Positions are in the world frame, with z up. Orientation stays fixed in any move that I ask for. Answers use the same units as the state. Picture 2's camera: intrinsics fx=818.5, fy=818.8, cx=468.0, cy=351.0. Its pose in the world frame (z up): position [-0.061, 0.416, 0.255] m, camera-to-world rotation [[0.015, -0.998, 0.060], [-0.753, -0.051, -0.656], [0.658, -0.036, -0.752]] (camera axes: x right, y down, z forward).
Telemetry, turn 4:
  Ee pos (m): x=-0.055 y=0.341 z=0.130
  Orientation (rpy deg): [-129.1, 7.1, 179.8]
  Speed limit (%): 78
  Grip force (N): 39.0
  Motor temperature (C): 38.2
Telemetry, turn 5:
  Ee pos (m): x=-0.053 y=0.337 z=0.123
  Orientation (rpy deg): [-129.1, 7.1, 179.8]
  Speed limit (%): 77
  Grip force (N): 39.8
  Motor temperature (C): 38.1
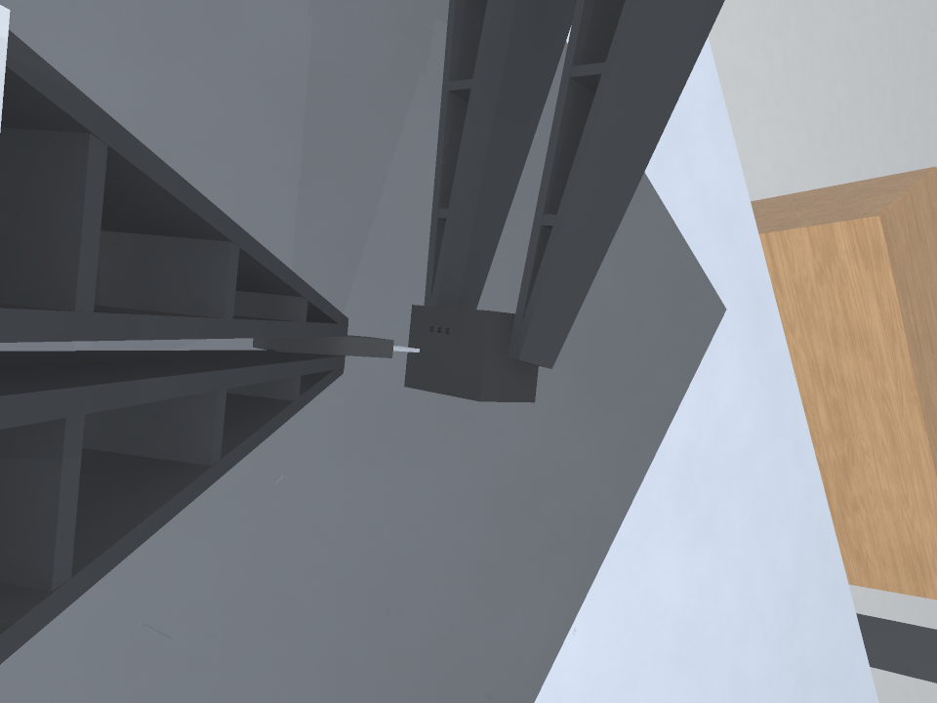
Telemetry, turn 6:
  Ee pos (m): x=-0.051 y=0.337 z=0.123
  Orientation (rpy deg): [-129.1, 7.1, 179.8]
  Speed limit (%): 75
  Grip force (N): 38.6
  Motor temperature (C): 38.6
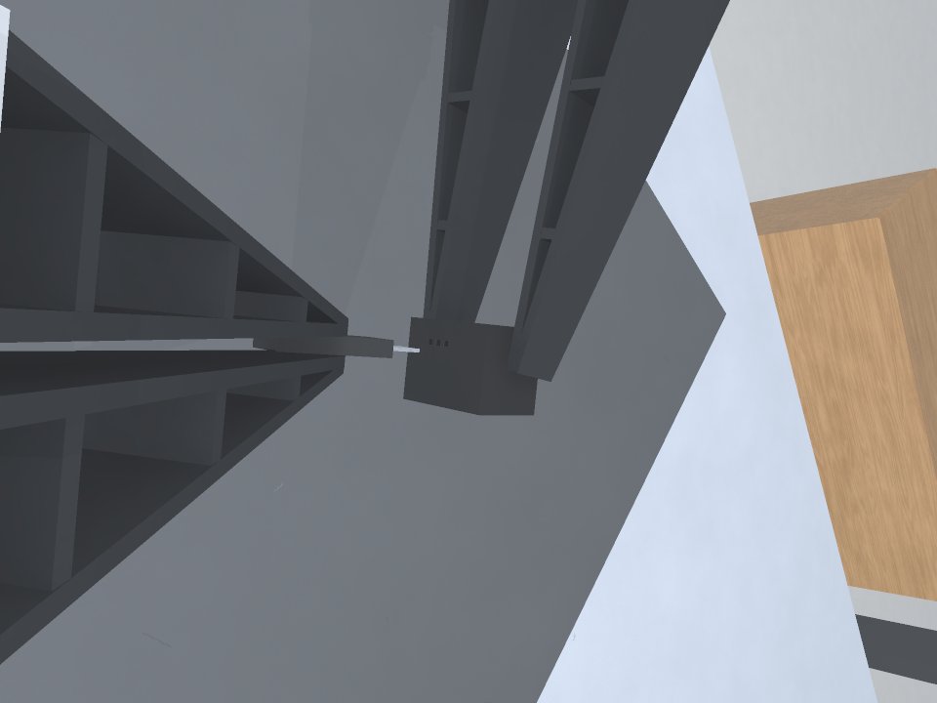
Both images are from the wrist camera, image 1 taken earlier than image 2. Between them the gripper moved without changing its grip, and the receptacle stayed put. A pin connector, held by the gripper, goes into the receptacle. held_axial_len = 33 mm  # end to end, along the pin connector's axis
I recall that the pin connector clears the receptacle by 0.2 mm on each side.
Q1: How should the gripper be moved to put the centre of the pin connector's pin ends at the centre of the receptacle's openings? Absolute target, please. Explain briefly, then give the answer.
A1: Now at x=-0.051 y=0.337 z=0.123
Move by x=0.002 y=-0.008 z=-0.001
x: -0.051 + 0.002 = -0.049
y: 0.337 - 0.008 = 0.329
z: 0.123 - 0.001 = 0.122
Answer: x=-0.049 y=0.329 z=0.122
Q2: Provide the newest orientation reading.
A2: [-129.1, 7.1, 179.8]
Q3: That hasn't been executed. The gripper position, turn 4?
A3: x=-0.055 y=0.341 z=0.130
